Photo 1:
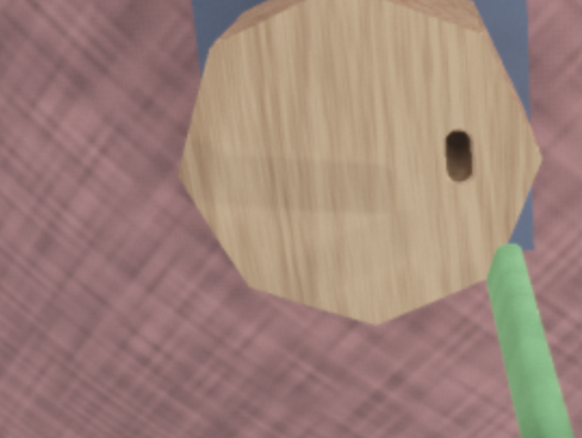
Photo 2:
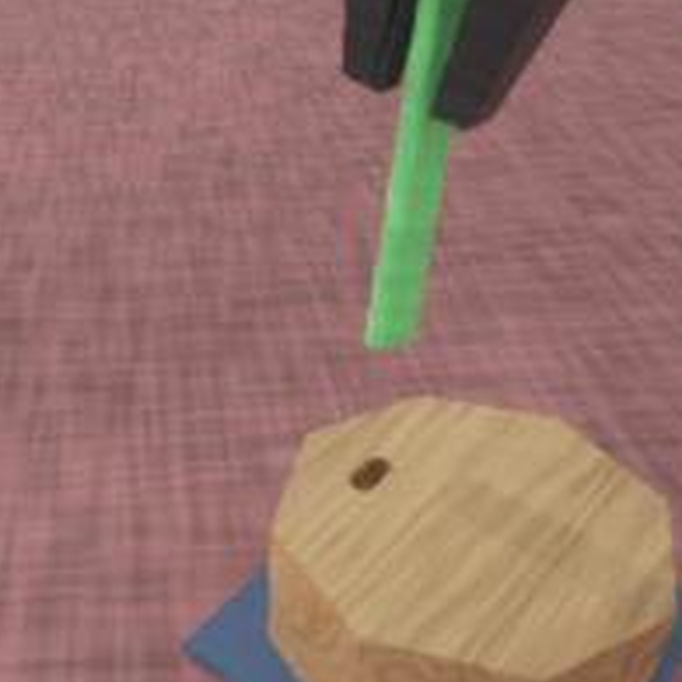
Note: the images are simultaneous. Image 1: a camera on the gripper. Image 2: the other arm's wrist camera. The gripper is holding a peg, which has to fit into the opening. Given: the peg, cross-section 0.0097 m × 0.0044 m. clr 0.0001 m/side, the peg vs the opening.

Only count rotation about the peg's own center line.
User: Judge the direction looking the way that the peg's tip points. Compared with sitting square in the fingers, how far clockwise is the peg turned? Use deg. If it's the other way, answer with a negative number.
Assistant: 17.3
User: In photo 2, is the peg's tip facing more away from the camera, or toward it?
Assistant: away
